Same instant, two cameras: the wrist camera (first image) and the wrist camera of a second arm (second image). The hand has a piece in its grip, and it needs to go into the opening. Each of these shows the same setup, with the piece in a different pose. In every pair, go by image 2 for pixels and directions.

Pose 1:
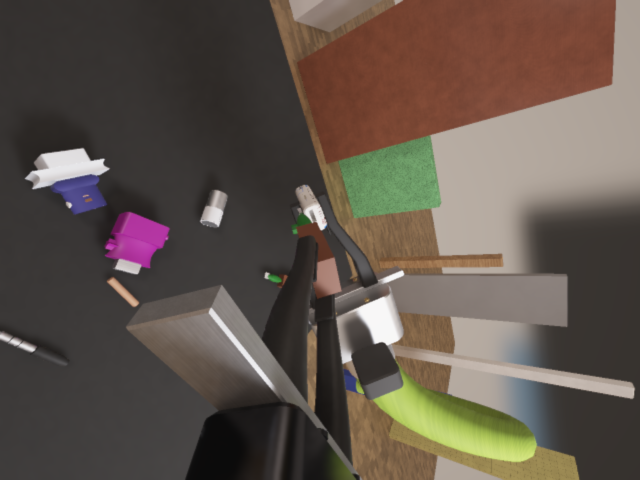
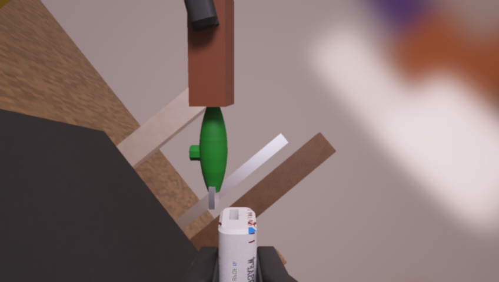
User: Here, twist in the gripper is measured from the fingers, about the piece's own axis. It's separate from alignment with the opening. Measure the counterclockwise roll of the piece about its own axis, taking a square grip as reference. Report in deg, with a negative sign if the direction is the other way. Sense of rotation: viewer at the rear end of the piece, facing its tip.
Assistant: -7

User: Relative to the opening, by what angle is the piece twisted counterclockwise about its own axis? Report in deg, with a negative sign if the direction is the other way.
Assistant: -7

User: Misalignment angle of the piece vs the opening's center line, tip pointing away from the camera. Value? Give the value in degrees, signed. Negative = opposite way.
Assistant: 0
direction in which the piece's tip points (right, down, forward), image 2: [-0.01, 0.99, 0.15]

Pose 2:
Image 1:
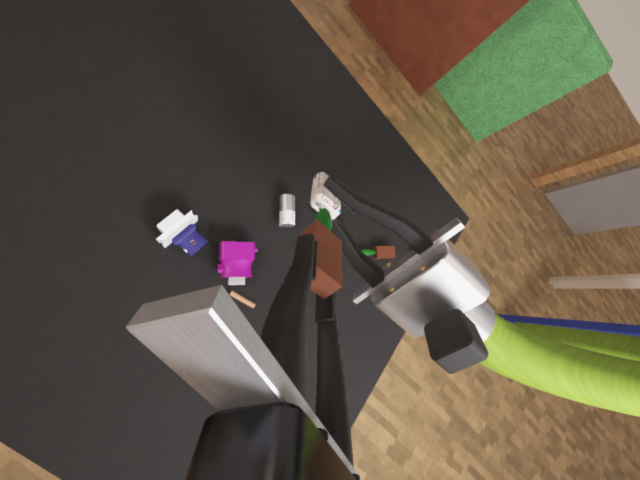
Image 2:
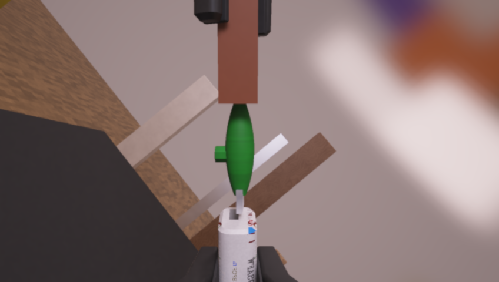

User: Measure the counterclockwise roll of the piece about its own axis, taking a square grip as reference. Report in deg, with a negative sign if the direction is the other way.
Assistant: 28

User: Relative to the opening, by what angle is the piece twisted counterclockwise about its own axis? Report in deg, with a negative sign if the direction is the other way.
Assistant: -4

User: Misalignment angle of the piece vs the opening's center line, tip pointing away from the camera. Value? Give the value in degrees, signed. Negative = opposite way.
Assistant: -2
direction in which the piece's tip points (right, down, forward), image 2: [0.00, 0.99, 0.12]
